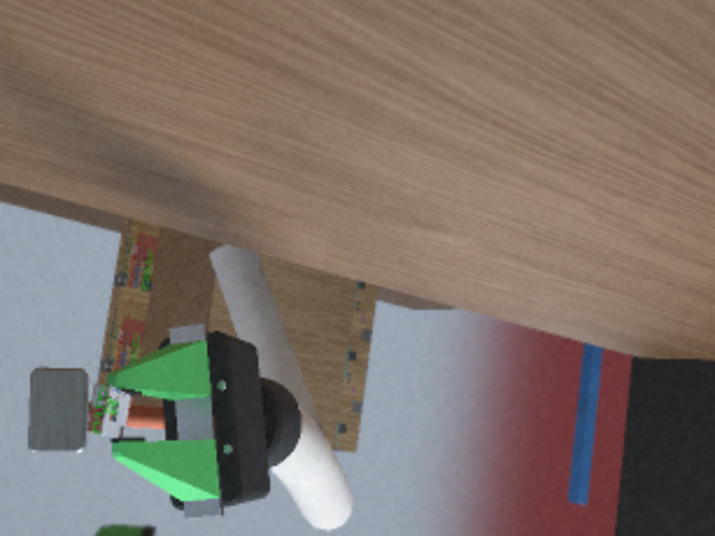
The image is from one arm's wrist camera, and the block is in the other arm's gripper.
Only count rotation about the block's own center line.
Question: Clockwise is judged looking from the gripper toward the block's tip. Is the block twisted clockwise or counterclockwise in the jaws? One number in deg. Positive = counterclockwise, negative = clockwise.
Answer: +14
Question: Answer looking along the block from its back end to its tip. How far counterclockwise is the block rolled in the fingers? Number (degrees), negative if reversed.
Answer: +14
